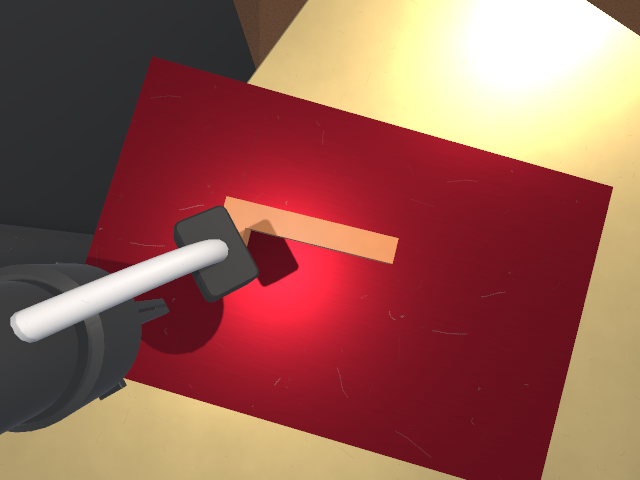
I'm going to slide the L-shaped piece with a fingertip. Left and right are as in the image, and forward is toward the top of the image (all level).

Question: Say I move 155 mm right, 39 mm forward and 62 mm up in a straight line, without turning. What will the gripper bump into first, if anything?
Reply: Nothing
